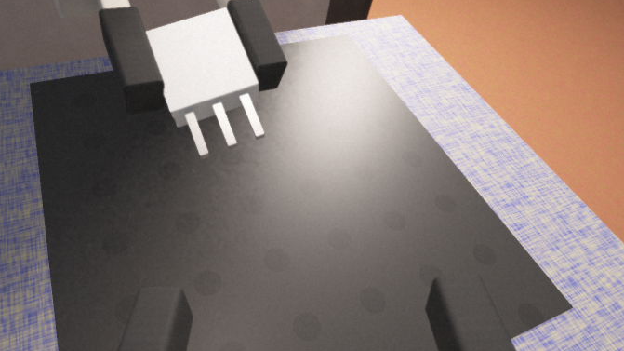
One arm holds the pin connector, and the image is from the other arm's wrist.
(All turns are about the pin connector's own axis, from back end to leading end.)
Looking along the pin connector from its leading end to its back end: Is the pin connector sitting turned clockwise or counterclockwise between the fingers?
counterclockwise
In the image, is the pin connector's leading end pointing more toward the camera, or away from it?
toward
